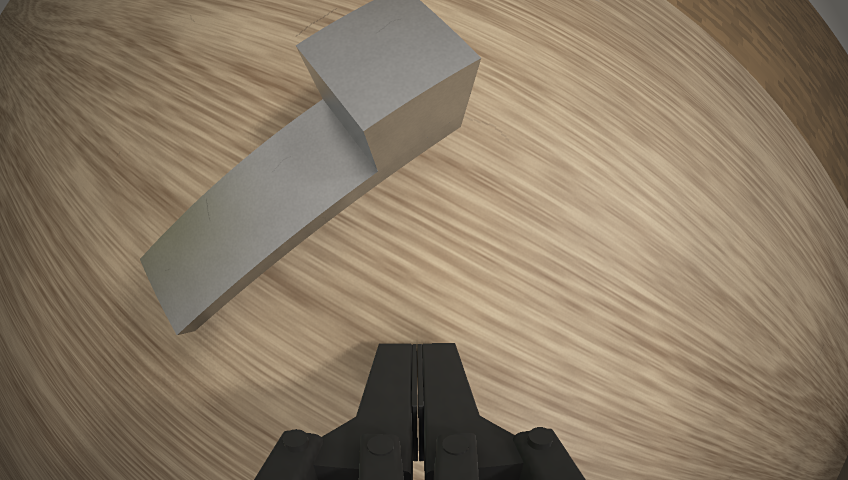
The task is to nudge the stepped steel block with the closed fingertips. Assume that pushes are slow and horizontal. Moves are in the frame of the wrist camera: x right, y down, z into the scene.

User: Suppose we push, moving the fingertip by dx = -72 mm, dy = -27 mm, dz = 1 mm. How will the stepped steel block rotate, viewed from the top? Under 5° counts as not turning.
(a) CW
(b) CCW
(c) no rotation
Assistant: a

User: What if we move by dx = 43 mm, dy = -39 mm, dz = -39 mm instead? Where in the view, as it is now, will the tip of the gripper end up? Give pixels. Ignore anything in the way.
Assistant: (649, 229)
